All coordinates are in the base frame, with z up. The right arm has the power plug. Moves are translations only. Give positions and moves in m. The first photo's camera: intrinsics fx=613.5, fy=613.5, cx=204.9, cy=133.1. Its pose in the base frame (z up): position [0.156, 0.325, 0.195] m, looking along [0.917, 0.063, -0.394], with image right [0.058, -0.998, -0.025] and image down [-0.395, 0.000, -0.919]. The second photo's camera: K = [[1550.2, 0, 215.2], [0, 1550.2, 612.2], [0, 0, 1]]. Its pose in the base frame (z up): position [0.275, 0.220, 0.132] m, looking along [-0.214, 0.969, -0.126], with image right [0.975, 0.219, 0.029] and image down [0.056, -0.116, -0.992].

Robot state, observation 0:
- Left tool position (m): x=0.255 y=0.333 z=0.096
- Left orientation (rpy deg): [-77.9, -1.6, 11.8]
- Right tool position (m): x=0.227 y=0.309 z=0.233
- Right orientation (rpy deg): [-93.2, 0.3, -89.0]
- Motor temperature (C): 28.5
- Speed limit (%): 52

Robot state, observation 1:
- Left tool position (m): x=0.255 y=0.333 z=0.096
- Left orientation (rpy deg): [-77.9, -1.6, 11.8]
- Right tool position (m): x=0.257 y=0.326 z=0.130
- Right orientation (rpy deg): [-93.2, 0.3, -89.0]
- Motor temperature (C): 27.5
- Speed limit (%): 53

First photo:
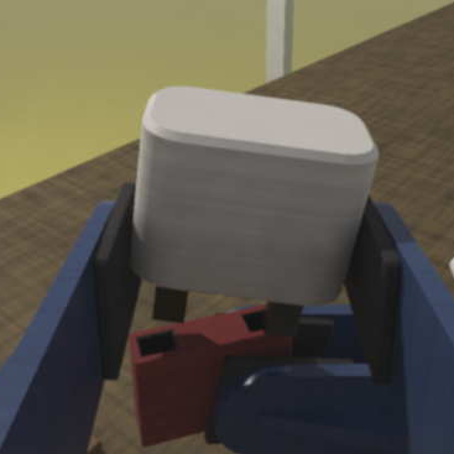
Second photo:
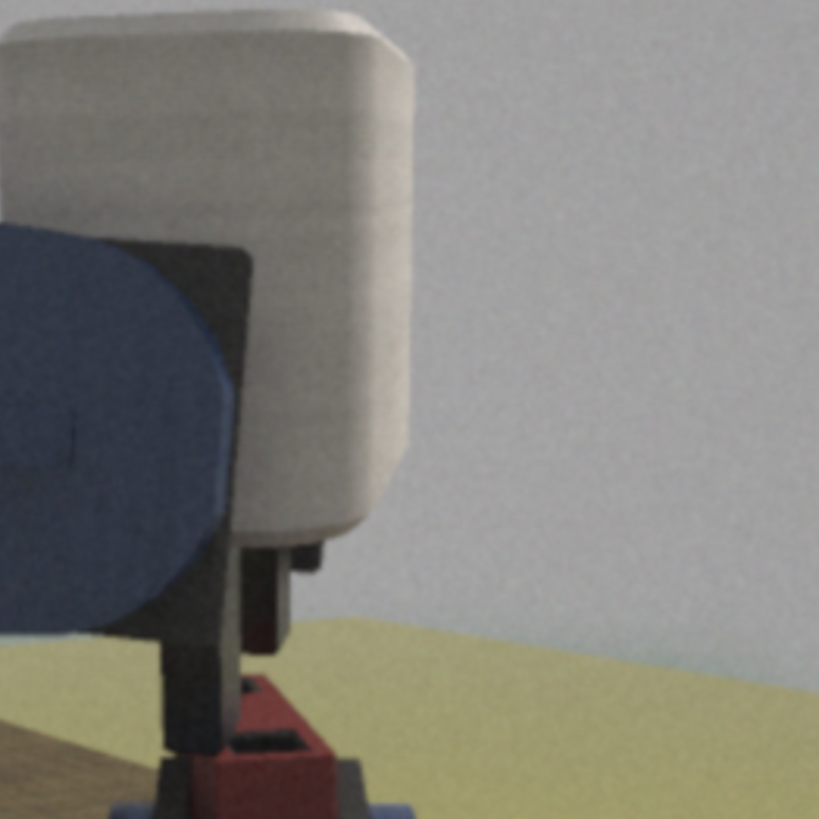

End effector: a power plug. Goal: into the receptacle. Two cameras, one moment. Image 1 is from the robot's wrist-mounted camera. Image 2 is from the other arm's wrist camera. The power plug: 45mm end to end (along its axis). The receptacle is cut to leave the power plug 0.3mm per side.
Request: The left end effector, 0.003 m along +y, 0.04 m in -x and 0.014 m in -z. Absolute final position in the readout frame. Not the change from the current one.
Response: x=0.215 y=0.336 z=0.082
